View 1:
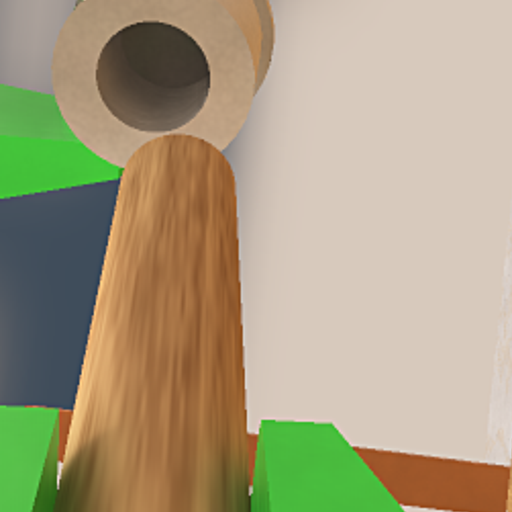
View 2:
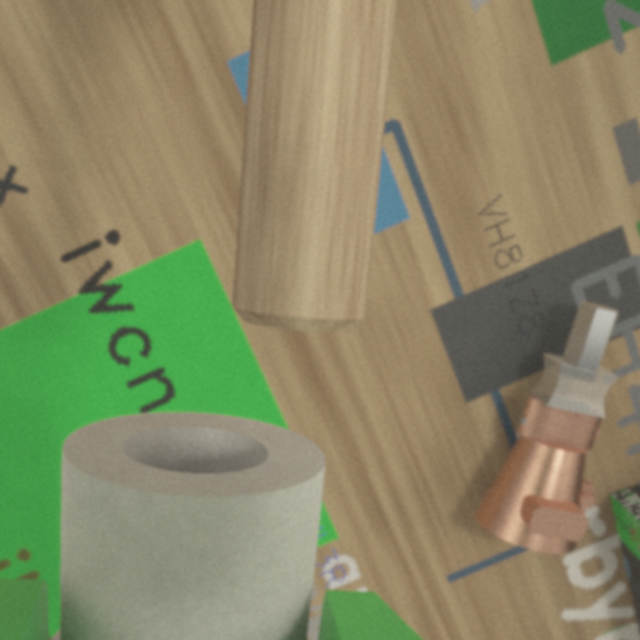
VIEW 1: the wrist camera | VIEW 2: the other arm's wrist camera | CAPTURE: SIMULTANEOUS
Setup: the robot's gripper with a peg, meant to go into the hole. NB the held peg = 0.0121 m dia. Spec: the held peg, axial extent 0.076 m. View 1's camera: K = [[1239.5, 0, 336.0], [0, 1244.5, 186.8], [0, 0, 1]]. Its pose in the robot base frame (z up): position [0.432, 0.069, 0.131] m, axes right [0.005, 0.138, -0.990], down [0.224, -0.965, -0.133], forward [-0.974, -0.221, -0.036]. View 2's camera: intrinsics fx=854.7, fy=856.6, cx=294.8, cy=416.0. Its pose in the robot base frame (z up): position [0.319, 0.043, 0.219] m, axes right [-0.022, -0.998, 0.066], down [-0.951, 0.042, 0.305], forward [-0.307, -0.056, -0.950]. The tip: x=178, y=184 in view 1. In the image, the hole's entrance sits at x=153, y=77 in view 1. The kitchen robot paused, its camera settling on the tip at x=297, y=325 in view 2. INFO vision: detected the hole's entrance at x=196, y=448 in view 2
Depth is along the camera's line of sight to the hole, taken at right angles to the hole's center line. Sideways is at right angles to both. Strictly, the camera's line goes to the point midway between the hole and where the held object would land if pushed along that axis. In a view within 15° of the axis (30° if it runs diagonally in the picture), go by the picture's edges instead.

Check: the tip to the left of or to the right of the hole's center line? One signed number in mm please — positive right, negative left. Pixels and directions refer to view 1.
6.7

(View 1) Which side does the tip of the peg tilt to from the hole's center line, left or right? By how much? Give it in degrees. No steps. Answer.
left, 4°

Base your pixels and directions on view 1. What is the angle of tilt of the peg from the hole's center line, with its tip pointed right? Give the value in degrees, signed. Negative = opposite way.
-4

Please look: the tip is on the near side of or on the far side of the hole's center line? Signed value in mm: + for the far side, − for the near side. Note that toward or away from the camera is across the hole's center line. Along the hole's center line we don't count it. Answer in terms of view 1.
6.9

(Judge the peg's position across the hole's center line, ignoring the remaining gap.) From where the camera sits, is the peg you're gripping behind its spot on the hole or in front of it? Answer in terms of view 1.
Behind
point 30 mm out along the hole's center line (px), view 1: x=112, y=162
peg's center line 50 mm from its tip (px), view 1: x=159, y=434
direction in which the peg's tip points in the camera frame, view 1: [-0.09, -0.35, 0.93]
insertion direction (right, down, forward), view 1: [-0.02, -0.33, 0.94]
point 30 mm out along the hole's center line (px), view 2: x=217, y=84
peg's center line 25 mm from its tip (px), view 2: x=322, y=30
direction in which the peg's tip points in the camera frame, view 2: [-0.08, 0.98, 0.20]
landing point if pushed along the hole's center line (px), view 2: x=287, y=438
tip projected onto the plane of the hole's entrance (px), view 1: x=188, y=153

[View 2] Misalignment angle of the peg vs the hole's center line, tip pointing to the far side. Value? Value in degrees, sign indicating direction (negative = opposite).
-4

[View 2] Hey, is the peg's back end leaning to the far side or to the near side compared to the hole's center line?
far side
